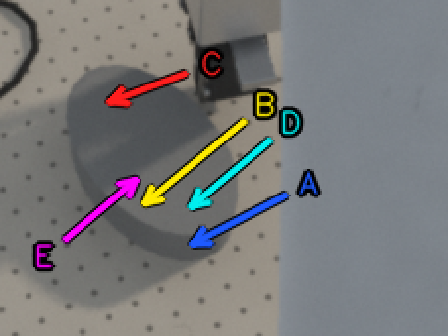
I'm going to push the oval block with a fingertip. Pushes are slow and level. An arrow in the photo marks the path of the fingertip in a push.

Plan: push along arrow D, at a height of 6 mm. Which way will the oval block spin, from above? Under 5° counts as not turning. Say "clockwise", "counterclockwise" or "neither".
clockwise
